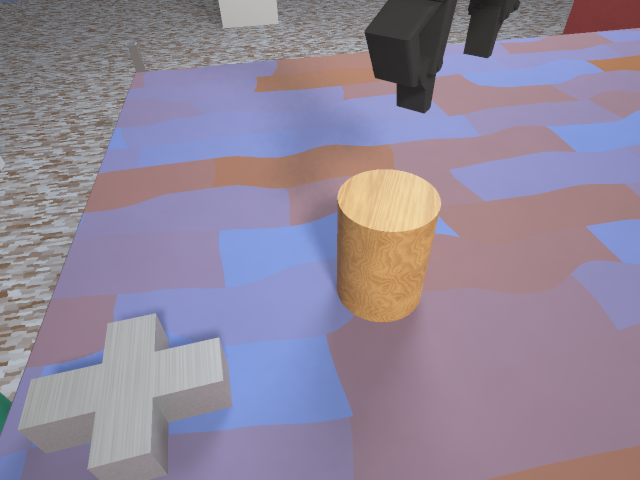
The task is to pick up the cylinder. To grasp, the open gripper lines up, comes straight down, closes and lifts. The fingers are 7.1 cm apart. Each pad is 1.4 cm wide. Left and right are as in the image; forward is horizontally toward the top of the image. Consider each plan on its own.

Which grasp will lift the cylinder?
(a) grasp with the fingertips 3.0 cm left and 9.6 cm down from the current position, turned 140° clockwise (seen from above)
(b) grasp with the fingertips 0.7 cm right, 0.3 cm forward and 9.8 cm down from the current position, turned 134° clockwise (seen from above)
(a)

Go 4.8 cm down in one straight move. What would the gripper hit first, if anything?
Nothing

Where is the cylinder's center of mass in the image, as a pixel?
(383, 247)

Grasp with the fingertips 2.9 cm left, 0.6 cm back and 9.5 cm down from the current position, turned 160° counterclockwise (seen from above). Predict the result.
A finger hits the cylinder on the way in.

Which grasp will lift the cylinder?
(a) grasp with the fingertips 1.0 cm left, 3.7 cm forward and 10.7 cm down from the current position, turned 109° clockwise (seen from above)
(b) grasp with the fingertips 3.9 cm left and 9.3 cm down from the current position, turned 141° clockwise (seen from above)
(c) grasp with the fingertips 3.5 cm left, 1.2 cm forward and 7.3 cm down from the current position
(b)

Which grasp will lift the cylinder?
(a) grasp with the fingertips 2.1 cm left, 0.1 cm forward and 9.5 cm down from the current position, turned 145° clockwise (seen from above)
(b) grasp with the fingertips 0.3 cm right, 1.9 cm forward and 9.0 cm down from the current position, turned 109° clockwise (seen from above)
(a)

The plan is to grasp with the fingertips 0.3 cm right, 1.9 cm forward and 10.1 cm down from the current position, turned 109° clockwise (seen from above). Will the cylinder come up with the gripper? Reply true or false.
false

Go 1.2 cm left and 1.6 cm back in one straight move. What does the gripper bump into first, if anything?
Nothing

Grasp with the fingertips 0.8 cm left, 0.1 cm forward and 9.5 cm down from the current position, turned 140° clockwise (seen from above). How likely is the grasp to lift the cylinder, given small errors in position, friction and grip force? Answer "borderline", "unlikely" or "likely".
likely

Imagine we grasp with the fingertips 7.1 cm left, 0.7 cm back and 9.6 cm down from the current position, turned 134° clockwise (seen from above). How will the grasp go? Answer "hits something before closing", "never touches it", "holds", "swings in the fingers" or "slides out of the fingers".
never touches it

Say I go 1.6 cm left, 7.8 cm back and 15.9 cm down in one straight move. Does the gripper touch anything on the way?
Yes.

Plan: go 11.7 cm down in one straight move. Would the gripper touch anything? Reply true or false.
true

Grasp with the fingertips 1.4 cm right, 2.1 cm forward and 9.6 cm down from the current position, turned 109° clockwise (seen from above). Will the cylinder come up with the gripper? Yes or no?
No

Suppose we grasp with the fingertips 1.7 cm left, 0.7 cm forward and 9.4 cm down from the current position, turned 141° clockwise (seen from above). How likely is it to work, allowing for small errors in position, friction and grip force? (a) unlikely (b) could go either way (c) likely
b
